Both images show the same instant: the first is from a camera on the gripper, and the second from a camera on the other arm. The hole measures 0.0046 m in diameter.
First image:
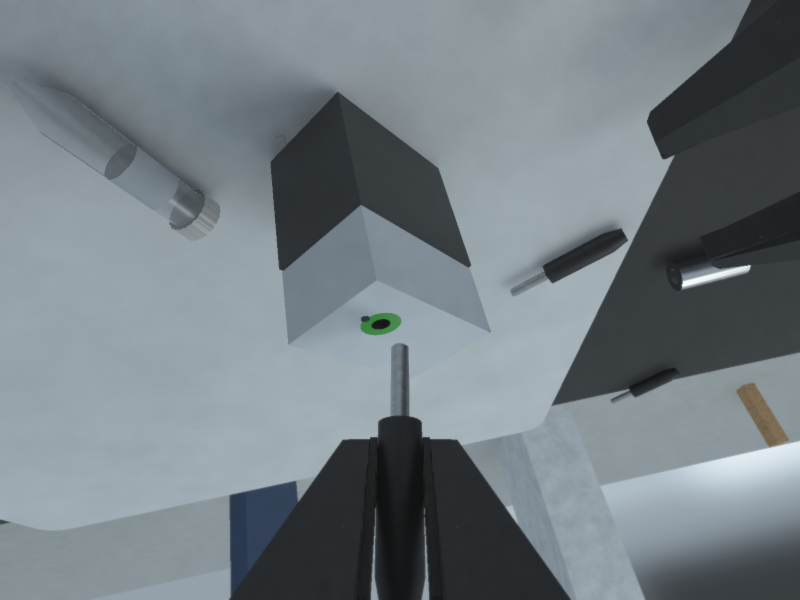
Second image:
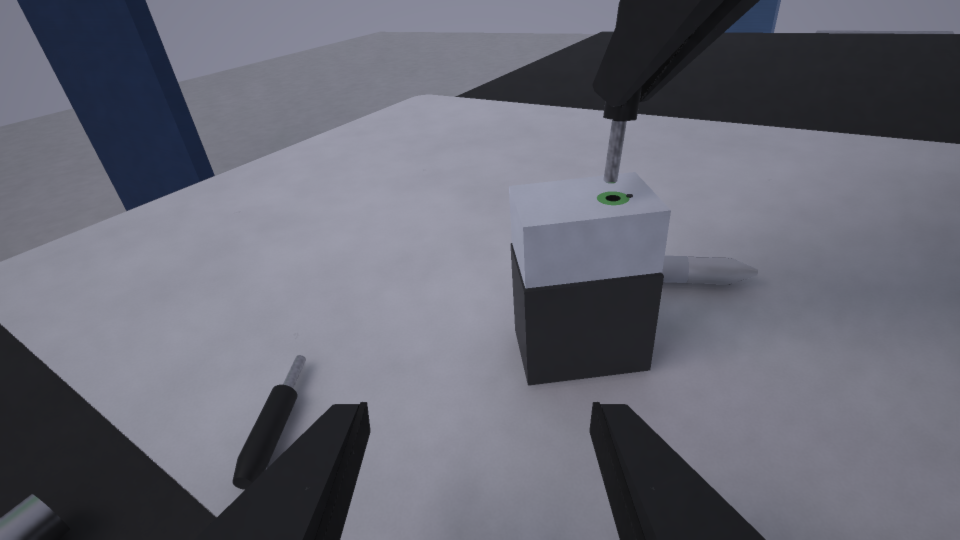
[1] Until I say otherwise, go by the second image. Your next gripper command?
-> Tilt the gripped part's tail end 5° to the left and 10° toward the viewer, pivoting on its tip. Shift the gripped part 1 mm to the right and 3 mm away from the viewer. Then push it straight in.
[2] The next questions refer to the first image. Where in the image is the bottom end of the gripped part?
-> [399, 345]
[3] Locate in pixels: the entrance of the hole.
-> [380, 324]
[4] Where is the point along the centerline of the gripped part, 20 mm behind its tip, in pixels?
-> [399, 433]
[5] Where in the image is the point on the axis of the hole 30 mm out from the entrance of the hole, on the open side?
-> [406, 451]
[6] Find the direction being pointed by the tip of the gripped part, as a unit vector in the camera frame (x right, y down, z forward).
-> [0.00, -0.83, 0.55]
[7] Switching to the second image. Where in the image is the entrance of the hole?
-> [612, 198]
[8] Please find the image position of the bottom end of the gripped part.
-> [610, 182]
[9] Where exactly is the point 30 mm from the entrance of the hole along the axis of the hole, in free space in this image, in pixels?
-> [620, 96]
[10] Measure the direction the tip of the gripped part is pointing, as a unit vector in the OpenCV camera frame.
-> [-0.04, 0.91, 0.42]
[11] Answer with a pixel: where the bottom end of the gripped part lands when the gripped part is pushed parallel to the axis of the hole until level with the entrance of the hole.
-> [608, 202]
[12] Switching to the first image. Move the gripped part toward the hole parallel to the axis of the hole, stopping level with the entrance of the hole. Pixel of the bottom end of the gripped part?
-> [394, 321]
